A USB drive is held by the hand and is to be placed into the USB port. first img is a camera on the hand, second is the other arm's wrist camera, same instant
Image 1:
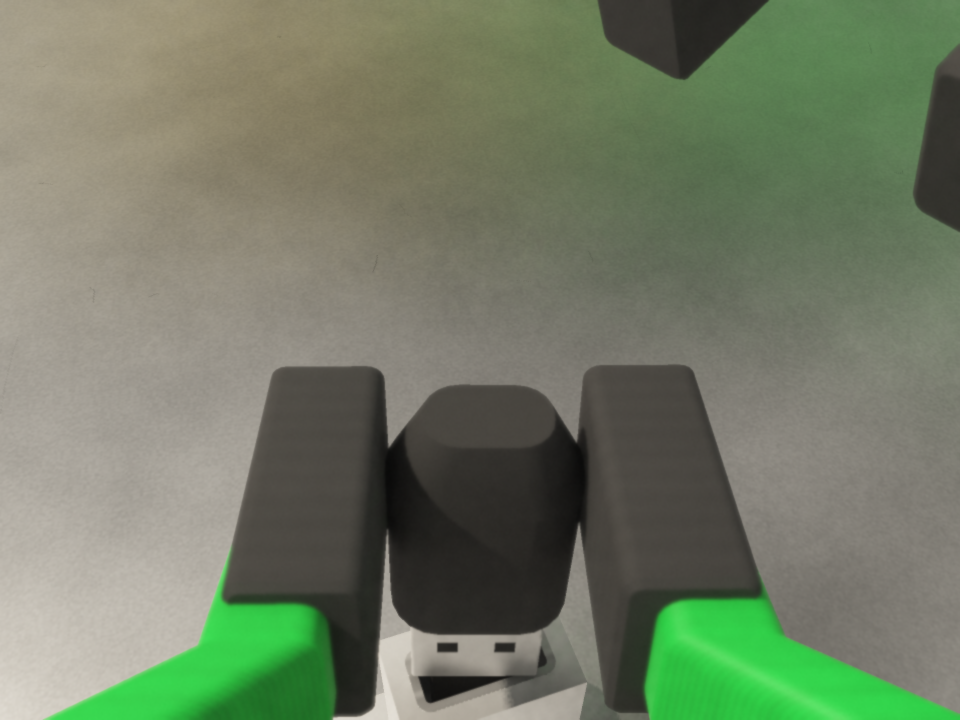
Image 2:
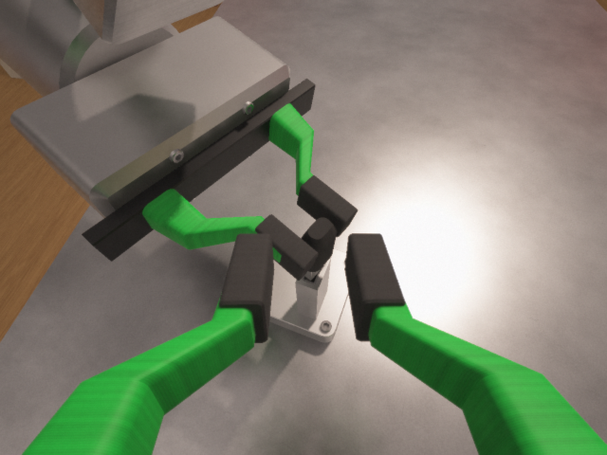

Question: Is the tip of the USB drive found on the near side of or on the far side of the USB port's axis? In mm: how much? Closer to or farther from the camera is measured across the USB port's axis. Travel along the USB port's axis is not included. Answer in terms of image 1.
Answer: far side, 0.4 mm
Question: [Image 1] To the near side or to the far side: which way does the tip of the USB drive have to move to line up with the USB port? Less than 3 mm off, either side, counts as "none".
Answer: none
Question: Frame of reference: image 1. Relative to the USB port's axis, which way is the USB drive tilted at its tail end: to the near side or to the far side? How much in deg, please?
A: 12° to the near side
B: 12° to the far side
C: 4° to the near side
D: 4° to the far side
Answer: D
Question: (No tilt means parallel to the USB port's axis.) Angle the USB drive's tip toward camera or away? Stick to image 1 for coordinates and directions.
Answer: away
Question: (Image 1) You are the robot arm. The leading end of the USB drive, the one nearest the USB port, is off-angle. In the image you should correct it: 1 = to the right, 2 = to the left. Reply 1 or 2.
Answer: 1
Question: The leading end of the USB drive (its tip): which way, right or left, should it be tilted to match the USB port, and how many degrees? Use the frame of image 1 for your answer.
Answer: Right, 2°
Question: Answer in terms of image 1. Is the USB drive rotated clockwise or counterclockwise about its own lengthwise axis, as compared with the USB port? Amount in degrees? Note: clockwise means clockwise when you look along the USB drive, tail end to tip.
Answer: clockwise, 18°
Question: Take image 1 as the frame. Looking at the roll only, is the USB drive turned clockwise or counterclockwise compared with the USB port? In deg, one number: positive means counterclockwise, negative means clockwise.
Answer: -18
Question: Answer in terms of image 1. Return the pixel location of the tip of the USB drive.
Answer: (473, 655)
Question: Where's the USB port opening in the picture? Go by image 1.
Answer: (480, 661)
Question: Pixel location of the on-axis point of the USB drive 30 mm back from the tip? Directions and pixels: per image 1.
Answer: (486, 461)
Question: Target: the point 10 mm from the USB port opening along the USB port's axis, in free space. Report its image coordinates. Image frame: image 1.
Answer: (481, 613)
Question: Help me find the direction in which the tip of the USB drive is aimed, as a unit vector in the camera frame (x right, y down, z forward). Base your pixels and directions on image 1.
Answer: [-0.04, 0.70, 0.71]
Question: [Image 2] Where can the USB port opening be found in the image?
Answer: (313, 269)
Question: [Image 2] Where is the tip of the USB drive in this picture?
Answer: (315, 268)
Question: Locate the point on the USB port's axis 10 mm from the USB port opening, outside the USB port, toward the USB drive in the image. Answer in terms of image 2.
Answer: (313, 258)
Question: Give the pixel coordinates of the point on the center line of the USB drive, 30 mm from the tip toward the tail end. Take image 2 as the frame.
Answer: (319, 235)
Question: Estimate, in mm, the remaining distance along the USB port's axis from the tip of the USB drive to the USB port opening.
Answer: 0.4 mm
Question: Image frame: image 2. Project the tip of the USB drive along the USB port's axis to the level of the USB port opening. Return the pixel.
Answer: (315, 268)
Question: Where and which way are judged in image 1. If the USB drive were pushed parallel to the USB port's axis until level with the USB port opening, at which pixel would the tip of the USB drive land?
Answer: (473, 657)
